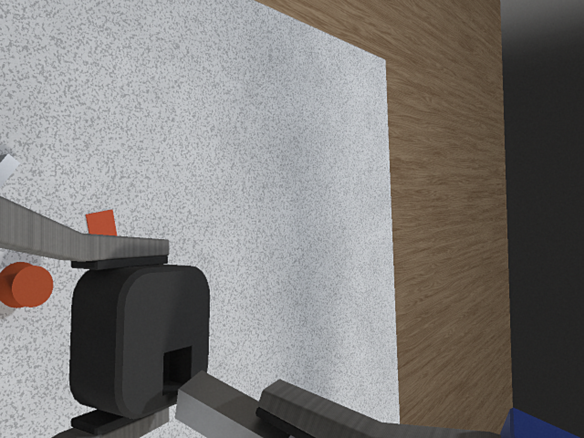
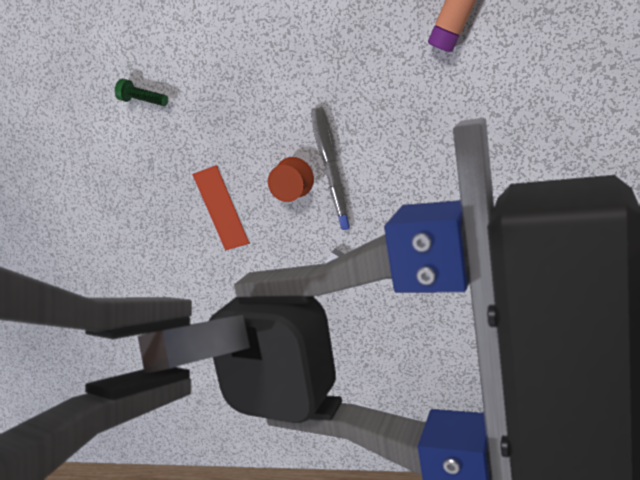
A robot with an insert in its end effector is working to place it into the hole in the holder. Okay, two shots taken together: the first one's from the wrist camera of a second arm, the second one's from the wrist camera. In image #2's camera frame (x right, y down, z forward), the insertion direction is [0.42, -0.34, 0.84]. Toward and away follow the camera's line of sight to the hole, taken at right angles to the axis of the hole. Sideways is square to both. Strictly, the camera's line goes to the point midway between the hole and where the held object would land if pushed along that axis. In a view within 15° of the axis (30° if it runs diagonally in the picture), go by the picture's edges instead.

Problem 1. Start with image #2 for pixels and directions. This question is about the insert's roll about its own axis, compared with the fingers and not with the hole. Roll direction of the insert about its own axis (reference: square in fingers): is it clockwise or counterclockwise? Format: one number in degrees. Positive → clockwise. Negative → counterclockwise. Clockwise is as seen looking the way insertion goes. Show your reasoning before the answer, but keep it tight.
Across its tip, its midline runs from (230, 317) to (237, 350)
Square in the fingers, that would run from (234, 317) to (234, 350)
So it's rolled about 16° counterclockwise
Answer: -16
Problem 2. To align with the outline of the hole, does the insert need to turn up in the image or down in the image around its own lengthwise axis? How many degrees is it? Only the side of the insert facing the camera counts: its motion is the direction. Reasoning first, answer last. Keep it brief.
Across its tip, its midline runs from (230, 317) to (237, 350)
Matched to the hole, that would run from (234, 317) to (234, 350)
So it's rolled about 17° up in the image
Answer: 17 deg down
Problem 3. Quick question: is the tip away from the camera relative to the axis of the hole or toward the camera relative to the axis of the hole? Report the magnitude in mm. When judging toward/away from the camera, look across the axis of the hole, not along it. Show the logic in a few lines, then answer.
Image #2: tip at (234, 334), hole at (243, 342)
Image #1: tip at (188, 393), hole at (177, 369)
Let g be the gap along the axis, d the offset away from image #2's camera, and s the offset downward in image #2
s ≈ -3.4 mm
In image #2 it looks 0.3 mm out along the axis: 0.7 g + 0.71 d + 0.01 s = 0.3
In image #1 it looks 4.8 mm across the axis (down is positive): -0.84 d - 0.55 s = 4.8
Solving: g = 4.0 mm, d = -3.5 mm
Answer: 3.5 mm toward
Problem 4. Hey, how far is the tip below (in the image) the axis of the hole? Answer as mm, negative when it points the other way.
-3.4
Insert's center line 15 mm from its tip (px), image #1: (241, 424)
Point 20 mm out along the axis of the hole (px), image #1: (245, 383)
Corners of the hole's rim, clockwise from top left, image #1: (164, 353), (191, 345), (190, 385), (162, 395)
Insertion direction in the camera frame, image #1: [-0.86, 0.00, 0.50]
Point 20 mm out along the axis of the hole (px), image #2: (200, 382)
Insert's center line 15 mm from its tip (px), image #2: (192, 343)
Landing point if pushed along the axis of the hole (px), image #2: (242, 326)
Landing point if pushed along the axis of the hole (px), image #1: (175, 390)
